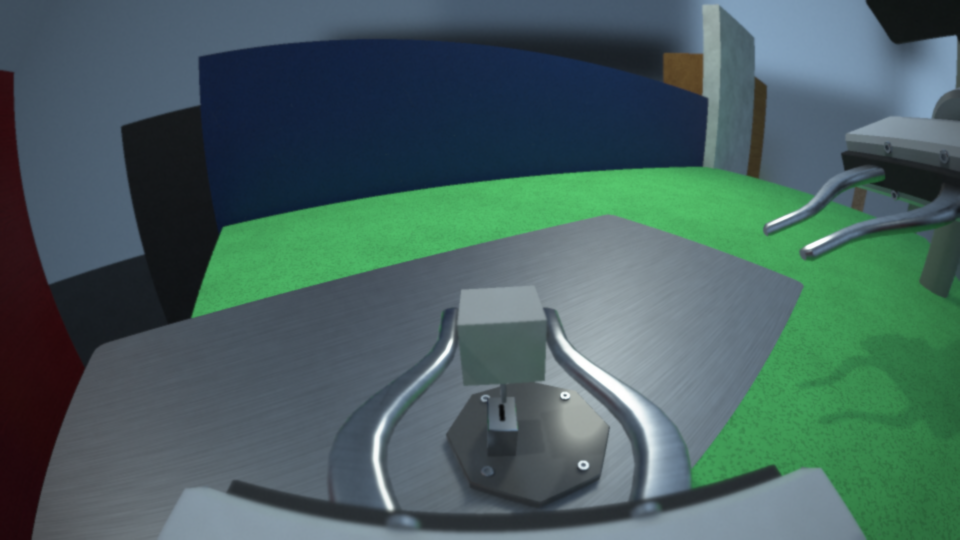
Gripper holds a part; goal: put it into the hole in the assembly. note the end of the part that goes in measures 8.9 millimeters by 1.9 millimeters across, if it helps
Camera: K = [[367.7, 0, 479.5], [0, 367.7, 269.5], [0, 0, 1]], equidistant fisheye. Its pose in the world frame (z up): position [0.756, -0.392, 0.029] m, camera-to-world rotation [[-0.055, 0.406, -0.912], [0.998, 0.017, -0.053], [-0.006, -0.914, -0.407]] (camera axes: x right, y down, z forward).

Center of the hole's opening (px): (501, 412)
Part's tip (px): (503, 395)
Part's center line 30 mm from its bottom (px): (500, 321)
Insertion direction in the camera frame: [0.01, 0.91, 0.41]
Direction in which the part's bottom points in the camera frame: [0.06, 0.94, 0.34]
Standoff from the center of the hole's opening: 11.8 mm
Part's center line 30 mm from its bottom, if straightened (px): (506, 324)
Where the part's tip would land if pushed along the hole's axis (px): (502, 418)
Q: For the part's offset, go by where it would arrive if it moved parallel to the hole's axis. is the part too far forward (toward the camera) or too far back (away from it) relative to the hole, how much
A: too far forward, 2.8 mm
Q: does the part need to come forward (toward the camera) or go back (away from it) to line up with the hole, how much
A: back, 2.8 mm
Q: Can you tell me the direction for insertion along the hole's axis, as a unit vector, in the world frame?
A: [0.00, 0.00, -1.00]
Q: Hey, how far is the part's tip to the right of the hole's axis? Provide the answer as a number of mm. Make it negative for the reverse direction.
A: 0.2
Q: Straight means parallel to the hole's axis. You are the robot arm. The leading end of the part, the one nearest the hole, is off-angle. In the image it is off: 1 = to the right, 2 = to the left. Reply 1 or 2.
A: 1
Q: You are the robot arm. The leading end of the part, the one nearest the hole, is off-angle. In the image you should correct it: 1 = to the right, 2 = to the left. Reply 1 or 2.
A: 2
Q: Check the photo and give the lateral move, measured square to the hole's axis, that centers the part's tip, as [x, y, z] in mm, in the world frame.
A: [-2.8, -0.2, 0.0]
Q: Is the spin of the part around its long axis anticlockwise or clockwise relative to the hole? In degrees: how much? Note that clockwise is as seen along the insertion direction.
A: 0°
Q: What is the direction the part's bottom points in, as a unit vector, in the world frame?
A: [0.07, 0.06, -1.00]
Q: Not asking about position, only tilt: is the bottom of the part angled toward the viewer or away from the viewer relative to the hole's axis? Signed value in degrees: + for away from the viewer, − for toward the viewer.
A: -4
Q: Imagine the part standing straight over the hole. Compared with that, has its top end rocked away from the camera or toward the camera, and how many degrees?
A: Away from the camera, 4 degrees.
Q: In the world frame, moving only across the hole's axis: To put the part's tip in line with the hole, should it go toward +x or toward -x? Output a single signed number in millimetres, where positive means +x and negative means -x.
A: -2.8
